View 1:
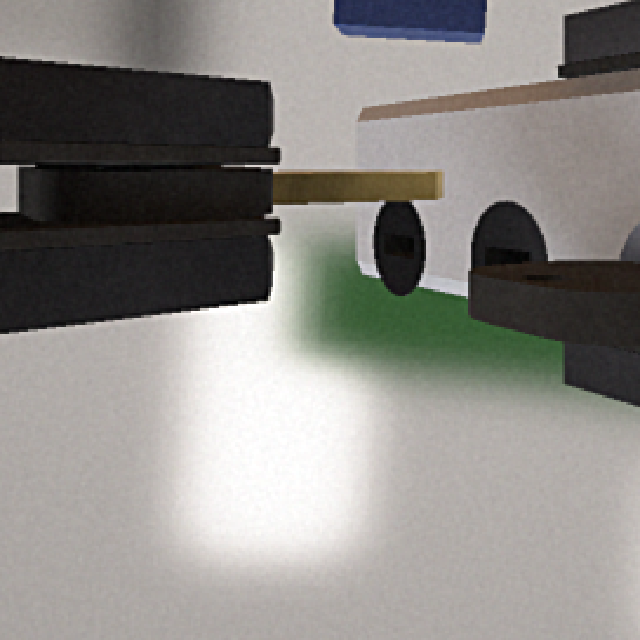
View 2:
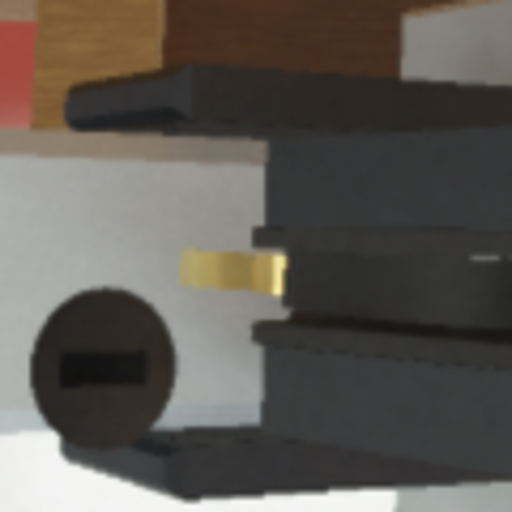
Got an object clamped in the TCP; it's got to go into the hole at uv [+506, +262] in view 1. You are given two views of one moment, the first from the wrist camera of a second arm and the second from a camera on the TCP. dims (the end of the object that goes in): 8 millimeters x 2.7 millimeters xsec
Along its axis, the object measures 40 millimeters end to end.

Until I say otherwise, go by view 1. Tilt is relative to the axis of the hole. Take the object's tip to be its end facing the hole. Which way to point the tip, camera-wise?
Toward the camera.
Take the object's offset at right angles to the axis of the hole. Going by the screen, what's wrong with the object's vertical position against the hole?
It's high
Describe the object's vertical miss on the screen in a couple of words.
Too far up
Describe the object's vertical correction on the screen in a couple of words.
Move it down
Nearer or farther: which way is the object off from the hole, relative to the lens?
Nearer
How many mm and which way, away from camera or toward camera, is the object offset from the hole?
2.8 mm toward the camera.
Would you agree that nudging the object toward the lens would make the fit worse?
Yes
